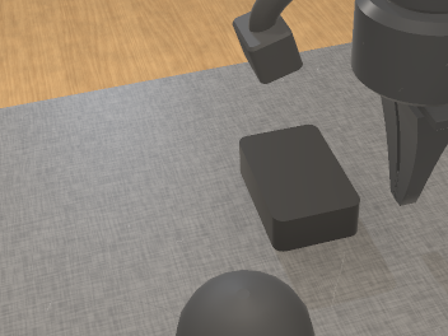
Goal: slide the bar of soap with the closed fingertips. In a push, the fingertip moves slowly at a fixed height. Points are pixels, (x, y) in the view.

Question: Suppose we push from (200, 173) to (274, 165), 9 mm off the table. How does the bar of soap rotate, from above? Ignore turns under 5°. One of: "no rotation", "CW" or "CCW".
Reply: CW
